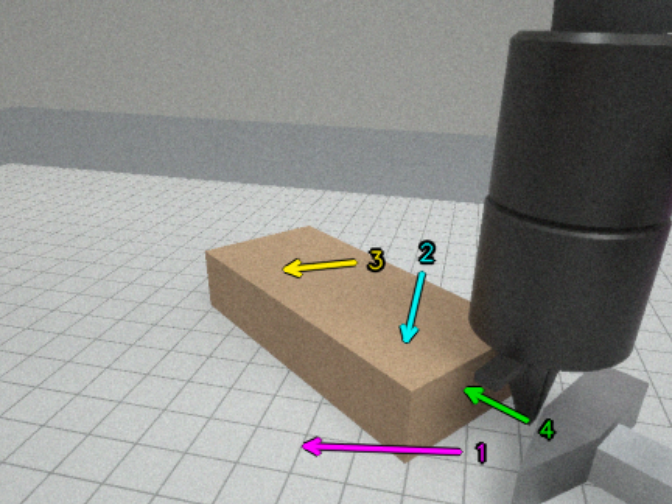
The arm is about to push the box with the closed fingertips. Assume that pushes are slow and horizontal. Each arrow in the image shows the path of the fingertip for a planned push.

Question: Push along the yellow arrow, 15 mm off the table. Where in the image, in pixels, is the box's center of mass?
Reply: [345, 315]

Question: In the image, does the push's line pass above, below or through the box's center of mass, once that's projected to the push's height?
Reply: Above it

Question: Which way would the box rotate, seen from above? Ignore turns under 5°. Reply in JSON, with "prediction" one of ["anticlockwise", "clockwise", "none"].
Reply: {"prediction": "anticlockwise"}
